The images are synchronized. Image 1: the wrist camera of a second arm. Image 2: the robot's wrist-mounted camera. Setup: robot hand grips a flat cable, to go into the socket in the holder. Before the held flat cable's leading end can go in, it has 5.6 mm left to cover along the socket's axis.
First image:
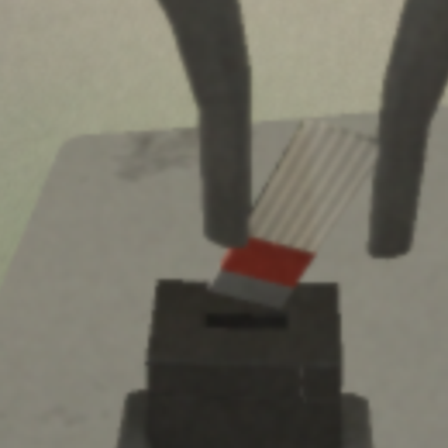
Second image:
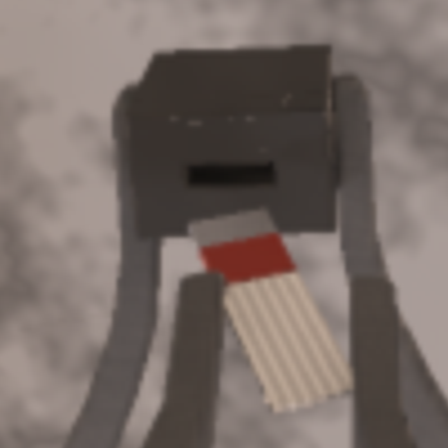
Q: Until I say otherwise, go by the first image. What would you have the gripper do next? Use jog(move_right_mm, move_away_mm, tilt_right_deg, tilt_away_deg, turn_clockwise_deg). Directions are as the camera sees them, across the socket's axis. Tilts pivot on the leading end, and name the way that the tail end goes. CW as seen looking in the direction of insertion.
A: jog(0.1, 2.6, -19, 17, 0)

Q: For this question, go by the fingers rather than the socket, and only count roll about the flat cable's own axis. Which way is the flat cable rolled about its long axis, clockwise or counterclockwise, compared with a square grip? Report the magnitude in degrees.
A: 2° counterclockwise

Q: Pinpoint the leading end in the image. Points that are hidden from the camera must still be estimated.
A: (245, 295)

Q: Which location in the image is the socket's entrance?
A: (245, 319)

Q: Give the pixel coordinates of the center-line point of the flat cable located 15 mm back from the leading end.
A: (297, 210)

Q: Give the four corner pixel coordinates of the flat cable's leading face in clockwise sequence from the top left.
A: (209, 281), (281, 299), (280, 308), (208, 290)

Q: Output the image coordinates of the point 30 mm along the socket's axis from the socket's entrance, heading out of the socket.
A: (246, 71)

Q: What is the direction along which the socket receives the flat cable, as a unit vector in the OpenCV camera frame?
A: [-0.03, 0.92, 0.39]

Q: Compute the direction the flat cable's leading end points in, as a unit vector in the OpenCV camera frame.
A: [-0.35, 0.72, 0.59]

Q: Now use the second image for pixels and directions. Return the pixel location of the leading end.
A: (227, 220)

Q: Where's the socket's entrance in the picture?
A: (229, 175)

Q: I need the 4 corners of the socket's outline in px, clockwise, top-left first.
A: (184, 166), (273, 163), (275, 185), (186, 188)

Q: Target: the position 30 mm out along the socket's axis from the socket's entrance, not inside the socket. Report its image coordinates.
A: (200, 301)

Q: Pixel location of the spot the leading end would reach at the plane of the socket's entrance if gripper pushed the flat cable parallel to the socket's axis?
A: (231, 200)

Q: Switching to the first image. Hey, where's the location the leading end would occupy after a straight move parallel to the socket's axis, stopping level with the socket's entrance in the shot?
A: (245, 335)
